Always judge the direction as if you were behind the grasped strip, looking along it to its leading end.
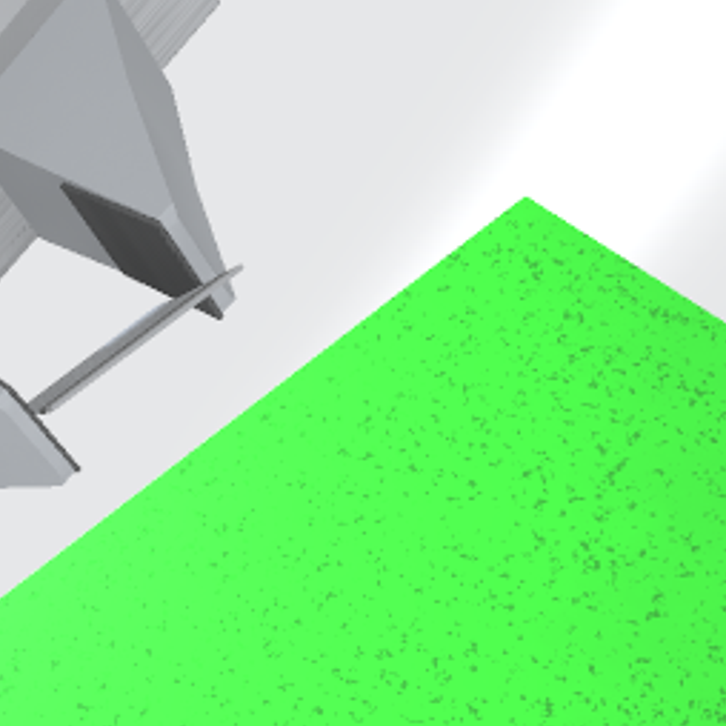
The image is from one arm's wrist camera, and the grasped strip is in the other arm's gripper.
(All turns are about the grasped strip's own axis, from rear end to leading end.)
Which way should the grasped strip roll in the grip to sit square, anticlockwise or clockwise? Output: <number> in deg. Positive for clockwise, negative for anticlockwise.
+12
